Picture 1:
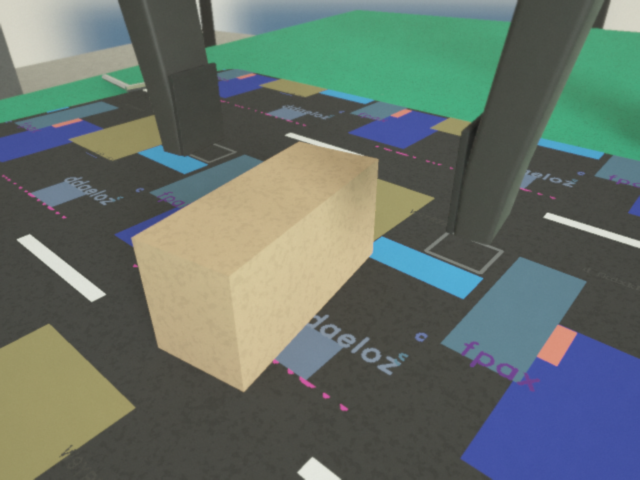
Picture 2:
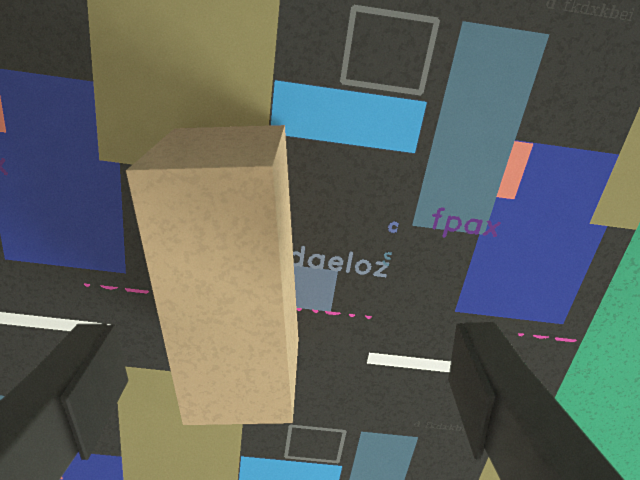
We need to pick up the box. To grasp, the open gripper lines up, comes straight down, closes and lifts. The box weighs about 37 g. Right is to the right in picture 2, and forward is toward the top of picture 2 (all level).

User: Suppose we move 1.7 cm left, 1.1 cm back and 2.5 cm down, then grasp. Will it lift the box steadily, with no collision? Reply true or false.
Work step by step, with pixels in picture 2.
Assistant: Open fingertips: (105, 327) and (377, 326)
Their height above the table: 3.1 cm
Way in: clear.
The fingers overlap it by 1.3 cm from their tips.
Width at the pads: 3.7 cm
Once gripped, the pads press on it head-on.
Weight: about 37 g
Center of mass: (233, 275), 1.4 cm horizontally from the middle of where it's gripped
The pads can hold that.
Answer: true

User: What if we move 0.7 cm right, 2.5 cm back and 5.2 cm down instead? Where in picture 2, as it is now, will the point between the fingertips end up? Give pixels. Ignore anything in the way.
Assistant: (315, 313)
